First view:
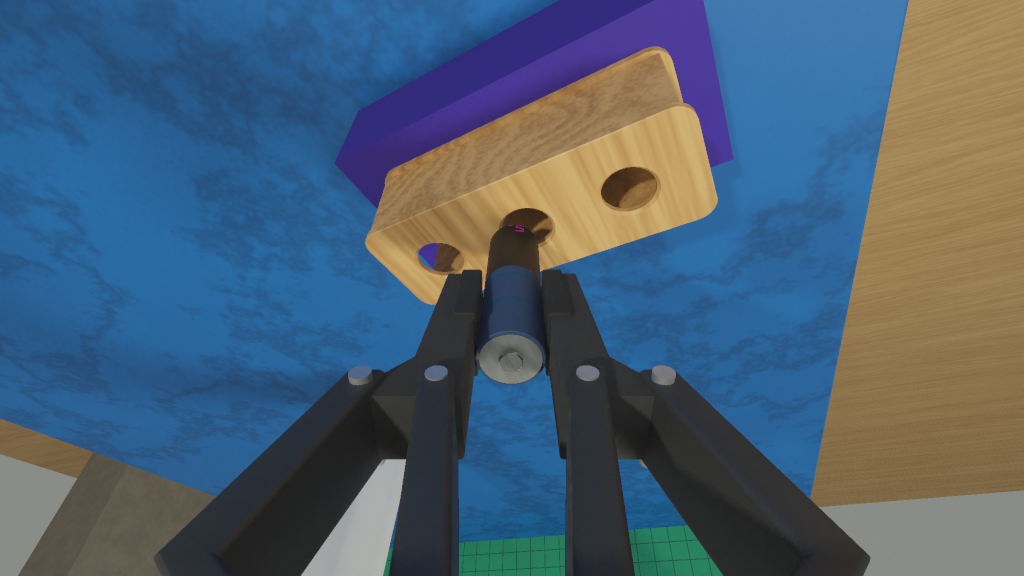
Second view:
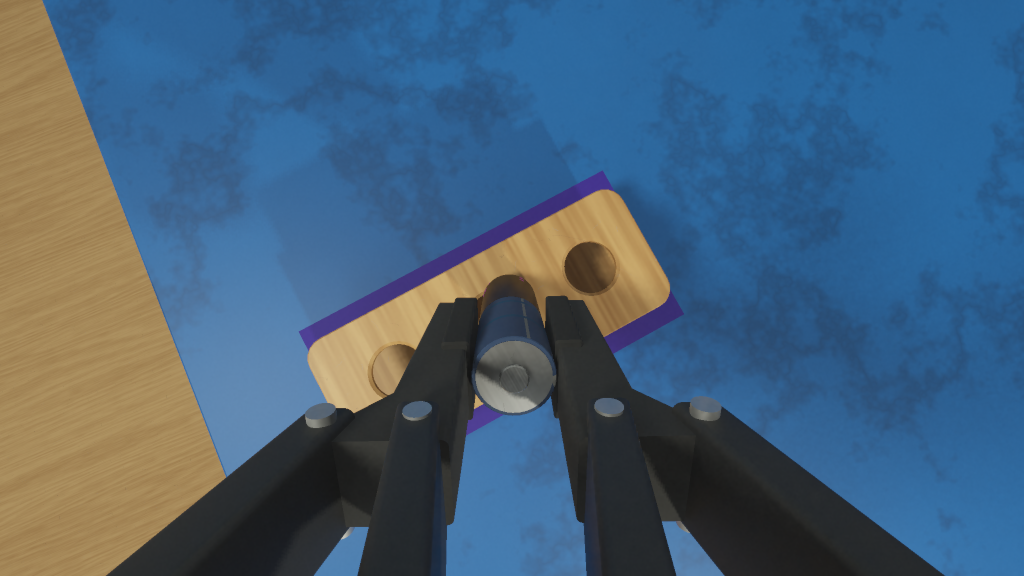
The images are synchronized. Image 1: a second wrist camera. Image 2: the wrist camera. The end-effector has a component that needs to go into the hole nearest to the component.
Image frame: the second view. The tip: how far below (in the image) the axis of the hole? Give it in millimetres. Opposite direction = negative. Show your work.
Tip at [509, 299], hole at [495, 318]
Gap along the axis ≈ 2.6 mm
Pushed straight in, it lands at [509, 300]
Its miss has a component of 18.0 px up in the image
Scale that way ≈ 2.84 px/mm
Offset = 18.0 / 2.84 = 6.3 mm
So: -6.3
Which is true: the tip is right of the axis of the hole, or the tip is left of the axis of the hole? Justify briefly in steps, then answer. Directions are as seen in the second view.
Tip at [509, 299], hole at [495, 318]
Gap along the axis ≈ 2.6 mm
Pushed straight in, it lands at [509, 300]
Its miss has a component of 13.3 px right
Scale that way ≈ 2.84 px/mm
Offset = 13.3 / 2.84 = 4.7 mm
So: Right
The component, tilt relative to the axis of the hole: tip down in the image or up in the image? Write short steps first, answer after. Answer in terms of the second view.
Tip at [509, 299]
50 mm back along its center line: [512, 351]
If it were straight, that would be at [512, 288]
The difference has a component of 63.2 px down in the image
At about 4.14 px/mm, that's 63.2 / 4.14 = 15.3 mm
Its tail end leans asin(15.3 / 50) = 18° that way, so its tip points up in the image
So: Up
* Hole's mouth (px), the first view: [527, 229]
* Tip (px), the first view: [514, 246]
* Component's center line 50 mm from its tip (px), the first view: [511, 325]
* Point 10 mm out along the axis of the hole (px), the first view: [527, 248]
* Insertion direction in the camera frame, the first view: [0.02, -0.76, 0.65]
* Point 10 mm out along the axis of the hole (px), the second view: [495, 317]
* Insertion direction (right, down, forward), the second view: [-0.02, 0.08, 1.00]
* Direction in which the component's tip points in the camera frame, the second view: [-0.02, -0.23, 0.97]
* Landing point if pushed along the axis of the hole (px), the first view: [514, 241]
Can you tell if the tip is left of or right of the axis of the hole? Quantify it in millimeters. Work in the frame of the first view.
Left, 4.8 mm
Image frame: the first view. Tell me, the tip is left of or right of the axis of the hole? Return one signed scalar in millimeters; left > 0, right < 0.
4.8
